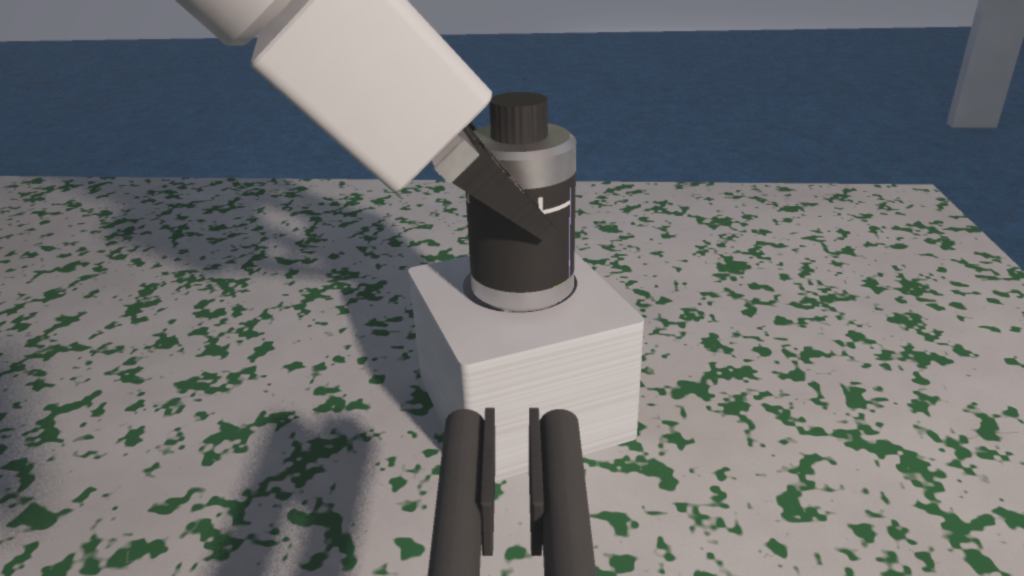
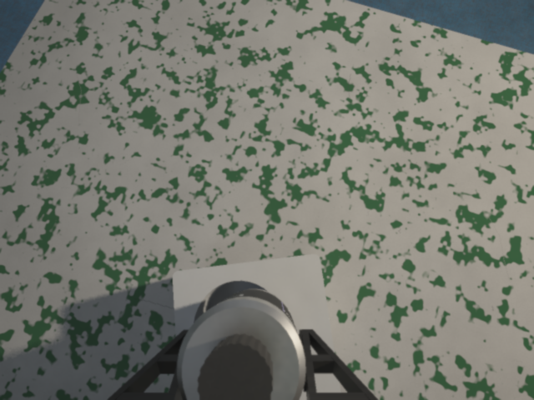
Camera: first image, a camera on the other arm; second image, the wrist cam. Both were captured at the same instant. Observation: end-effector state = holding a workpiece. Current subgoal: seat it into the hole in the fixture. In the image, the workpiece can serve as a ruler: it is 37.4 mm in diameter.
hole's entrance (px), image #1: x=519, y=283
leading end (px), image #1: x=522, y=288
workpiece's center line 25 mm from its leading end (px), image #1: x=521, y=225
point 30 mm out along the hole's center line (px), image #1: x=517, y=208
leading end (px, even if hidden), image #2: x=253, y=330
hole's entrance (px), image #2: x=238, y=327
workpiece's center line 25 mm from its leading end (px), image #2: x=249, y=342
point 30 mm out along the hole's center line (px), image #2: x=229, y=343
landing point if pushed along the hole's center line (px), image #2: x=253, y=329
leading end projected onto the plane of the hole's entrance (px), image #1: x=522, y=292

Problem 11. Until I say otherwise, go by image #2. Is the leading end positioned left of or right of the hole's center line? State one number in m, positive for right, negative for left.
0.0072

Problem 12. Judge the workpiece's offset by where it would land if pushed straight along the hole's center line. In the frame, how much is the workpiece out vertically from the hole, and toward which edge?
0.7 mm, toward the bottom edge

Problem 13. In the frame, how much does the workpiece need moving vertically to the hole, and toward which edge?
0.7 mm, toward the top edge
